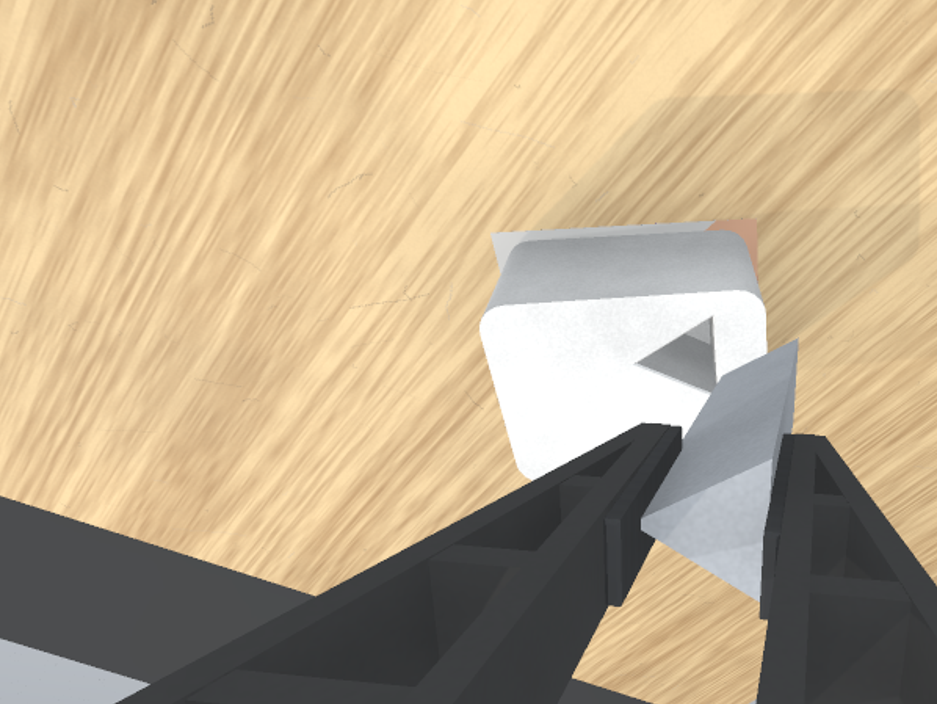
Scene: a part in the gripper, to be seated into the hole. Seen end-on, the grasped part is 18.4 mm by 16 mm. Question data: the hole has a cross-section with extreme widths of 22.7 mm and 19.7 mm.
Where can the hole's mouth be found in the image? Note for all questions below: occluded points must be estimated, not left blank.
[689, 360]
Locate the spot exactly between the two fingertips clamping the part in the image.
[731, 461]
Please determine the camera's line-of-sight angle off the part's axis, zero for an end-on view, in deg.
14°
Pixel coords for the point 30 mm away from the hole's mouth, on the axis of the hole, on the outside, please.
[695, 429]
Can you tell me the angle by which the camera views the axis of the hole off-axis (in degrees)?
30°
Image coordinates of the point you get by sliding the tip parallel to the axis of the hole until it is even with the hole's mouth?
[757, 323]
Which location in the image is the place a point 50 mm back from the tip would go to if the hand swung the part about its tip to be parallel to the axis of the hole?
[814, 542]
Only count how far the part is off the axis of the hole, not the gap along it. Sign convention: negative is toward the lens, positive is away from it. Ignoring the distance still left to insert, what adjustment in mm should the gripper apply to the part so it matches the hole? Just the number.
7.1
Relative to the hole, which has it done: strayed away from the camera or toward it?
toward
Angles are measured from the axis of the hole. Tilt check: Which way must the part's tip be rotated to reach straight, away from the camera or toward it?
The tip must be rotated 19° toward the camera.
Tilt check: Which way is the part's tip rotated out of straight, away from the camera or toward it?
The tip is rotated 19° away from the camera.
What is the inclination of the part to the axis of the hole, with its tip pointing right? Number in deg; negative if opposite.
10
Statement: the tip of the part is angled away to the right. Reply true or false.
true
